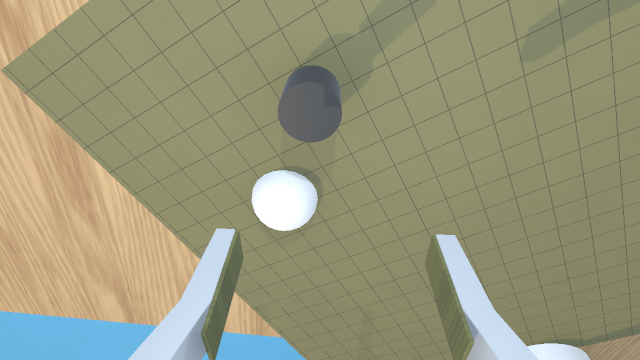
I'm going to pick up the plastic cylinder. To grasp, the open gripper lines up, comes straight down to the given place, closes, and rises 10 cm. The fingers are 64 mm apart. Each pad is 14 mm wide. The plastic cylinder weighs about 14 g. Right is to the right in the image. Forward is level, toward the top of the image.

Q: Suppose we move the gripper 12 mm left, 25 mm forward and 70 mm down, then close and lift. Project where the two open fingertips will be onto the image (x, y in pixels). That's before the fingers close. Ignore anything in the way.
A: (241, 99) and (377, 102)

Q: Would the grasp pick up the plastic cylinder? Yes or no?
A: Yes
